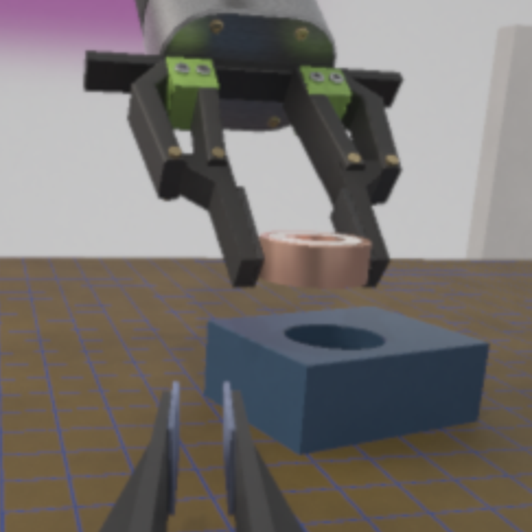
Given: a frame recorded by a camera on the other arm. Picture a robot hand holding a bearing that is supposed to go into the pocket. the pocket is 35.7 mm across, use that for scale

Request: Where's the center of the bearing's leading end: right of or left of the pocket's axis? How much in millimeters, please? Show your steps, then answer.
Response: Leading end at [311, 278], pocket at [334, 336]
Gap along the axis ≈ 23.9 mm
Pushed straight in, it lands at [305, 348]
Its miss has a component of 27.4 px left
Scale that way ≈ 2.92 px/mm
Offset = 27.4 / 2.92 = 9.4 mm
So: left, 9.4 mm

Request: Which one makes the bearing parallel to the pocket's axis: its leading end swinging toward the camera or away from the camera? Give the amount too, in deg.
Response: 0°
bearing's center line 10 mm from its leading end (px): [314, 247]
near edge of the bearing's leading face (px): [309, 287]
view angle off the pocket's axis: 76°
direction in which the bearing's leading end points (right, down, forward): [-0.04, 0.96, 0.28]
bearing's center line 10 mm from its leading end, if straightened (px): [314, 247]
